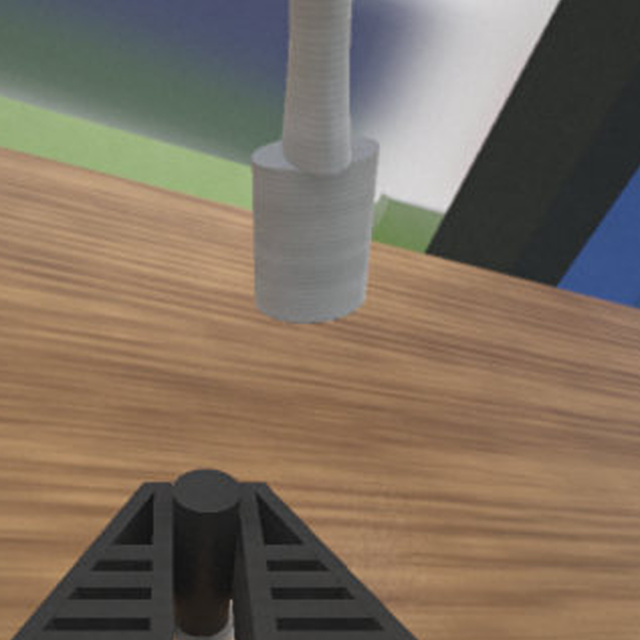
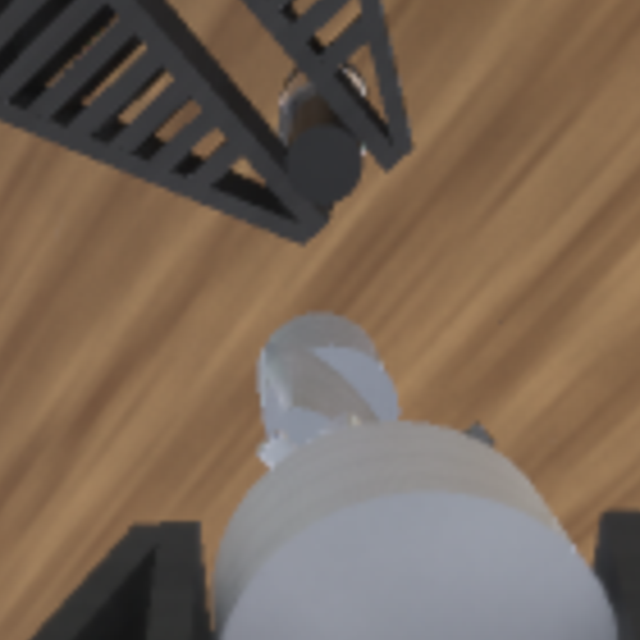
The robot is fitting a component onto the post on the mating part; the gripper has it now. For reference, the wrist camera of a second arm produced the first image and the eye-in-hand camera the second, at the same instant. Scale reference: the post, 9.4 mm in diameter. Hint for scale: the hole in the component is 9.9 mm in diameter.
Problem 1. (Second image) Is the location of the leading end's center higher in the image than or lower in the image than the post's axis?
lower
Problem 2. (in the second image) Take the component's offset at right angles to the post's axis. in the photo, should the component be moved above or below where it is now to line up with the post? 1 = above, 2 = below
1
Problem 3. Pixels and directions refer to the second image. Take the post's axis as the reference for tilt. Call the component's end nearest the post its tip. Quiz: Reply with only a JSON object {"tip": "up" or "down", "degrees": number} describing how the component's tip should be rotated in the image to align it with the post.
{"tip": "up", "degrees": 5}
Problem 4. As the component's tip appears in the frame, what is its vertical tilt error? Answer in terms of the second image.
Tip tilted down
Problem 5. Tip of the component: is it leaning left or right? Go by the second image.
Left.
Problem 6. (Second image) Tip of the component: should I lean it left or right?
Right.
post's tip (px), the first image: [206, 489]
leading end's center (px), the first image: [309, 299]
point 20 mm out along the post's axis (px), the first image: [213, 354]
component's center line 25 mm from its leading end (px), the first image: [317, 67]
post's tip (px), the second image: [324, 165]
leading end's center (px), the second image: [318, 373]
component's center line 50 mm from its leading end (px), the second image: [365, 518]
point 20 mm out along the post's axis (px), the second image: [323, 200]
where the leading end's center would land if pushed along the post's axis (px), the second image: [319, 323]
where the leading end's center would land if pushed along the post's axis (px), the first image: [289, 429]
